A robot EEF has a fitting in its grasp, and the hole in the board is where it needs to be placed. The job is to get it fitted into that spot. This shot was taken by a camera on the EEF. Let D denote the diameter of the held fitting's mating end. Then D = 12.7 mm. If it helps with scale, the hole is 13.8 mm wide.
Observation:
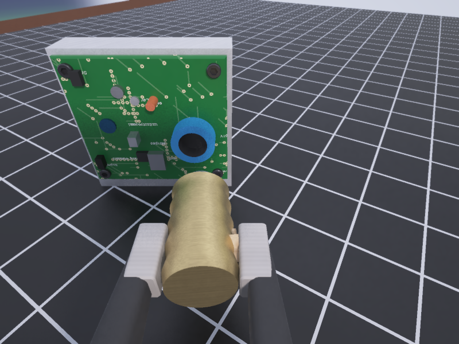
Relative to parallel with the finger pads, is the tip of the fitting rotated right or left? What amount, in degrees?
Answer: left, 5 degrees
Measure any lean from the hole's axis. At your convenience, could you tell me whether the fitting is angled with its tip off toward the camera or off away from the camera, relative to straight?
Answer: Away
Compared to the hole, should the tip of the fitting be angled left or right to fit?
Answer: Right.
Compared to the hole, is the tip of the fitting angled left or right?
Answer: Left.
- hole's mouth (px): (192, 145)
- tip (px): (200, 182)
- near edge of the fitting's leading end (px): (202, 170)
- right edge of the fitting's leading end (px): (215, 183)
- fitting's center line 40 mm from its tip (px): (201, 269)
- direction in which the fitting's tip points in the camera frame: [-0.09, -0.59, 0.80]
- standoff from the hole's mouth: 26.2 mm
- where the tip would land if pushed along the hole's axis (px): (205, 146)
